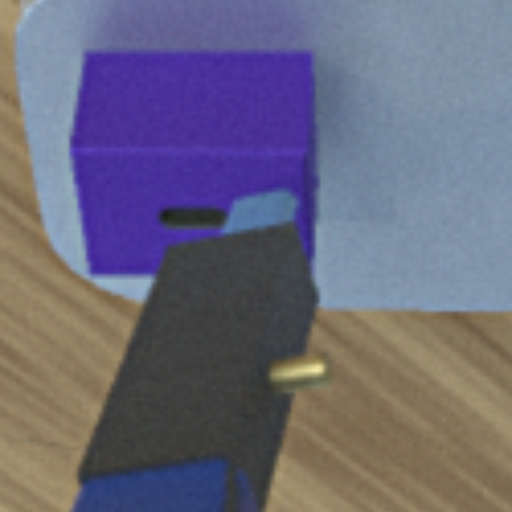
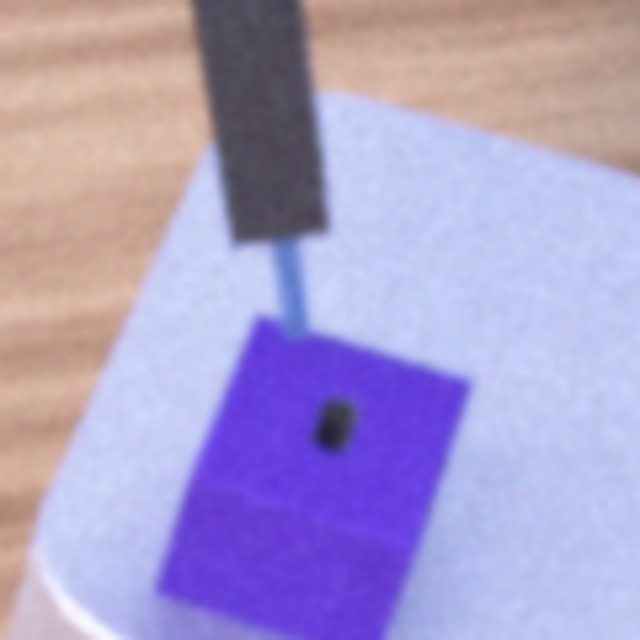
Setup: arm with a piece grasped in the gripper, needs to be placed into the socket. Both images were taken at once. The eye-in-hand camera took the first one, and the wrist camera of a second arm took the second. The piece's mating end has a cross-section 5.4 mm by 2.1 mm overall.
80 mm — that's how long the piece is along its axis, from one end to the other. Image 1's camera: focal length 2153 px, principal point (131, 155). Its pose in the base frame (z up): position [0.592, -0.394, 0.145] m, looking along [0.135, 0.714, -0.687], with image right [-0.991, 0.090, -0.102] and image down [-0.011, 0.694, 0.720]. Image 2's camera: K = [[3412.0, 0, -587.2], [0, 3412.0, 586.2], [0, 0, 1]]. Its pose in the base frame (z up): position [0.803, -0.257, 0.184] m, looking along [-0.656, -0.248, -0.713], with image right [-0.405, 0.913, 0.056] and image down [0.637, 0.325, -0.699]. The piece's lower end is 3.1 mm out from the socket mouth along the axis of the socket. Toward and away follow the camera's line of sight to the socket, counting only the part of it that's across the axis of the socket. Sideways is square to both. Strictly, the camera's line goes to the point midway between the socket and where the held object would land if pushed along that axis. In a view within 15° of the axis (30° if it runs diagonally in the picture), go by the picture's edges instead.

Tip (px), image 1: (264, 204)
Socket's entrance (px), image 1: (193, 218)
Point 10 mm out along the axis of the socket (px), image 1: (183, 309)
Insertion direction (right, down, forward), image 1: [0.10, -0.72, 0.69]
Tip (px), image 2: (296, 315)
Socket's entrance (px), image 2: (335, 424)
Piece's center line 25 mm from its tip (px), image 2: (251, 29)
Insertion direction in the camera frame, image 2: [-0.06, 0.70, 0.71]
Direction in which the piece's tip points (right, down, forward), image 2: [0.28, 0.71, 0.64]
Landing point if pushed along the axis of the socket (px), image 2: (285, 347)
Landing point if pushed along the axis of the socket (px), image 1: (267, 177)
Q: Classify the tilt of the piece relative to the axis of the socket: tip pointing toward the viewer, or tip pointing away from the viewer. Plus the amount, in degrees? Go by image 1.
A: Away, 18.8°
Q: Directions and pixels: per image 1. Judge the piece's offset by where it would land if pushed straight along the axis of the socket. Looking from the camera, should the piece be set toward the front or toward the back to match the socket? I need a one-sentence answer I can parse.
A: It should be set toward the back.
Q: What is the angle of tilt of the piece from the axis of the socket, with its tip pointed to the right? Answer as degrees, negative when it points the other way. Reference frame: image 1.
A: +6.9
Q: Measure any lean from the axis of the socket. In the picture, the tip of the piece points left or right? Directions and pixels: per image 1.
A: right
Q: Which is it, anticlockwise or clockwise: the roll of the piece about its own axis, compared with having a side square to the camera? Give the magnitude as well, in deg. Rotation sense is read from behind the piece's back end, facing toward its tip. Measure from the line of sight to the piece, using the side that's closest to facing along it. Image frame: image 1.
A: Anticlockwise, 32.6°
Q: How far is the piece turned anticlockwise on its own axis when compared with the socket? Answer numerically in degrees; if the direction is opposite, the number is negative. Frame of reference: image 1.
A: +16.2
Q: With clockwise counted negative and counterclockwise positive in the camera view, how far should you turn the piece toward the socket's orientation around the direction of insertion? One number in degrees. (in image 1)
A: -16.2°
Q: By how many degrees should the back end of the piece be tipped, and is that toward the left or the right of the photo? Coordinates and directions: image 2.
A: 19.6°, toward the right.
